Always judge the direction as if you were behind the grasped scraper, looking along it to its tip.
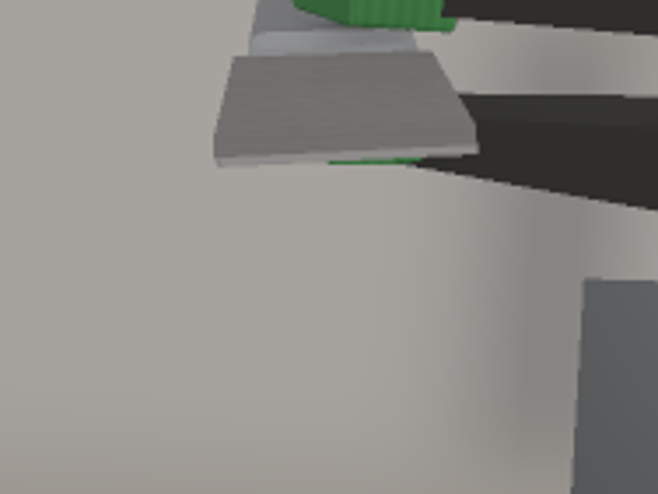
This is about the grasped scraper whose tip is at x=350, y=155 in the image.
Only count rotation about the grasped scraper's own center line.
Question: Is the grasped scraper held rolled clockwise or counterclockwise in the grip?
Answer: Clockwise
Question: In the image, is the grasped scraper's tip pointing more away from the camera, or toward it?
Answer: Toward
